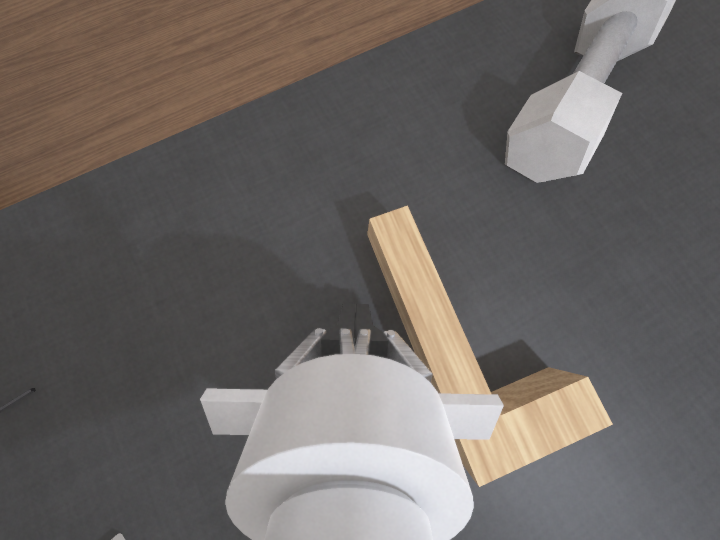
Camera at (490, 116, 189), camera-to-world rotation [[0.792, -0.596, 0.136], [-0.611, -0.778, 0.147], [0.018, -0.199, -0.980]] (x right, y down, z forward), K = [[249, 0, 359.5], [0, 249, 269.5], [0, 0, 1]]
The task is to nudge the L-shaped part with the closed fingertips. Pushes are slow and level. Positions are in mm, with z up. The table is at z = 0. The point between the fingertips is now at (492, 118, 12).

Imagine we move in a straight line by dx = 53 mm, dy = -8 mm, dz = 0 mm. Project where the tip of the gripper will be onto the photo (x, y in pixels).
(419, 279)

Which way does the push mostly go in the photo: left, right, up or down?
right

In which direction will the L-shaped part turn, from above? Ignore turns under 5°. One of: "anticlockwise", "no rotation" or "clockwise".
clockwise
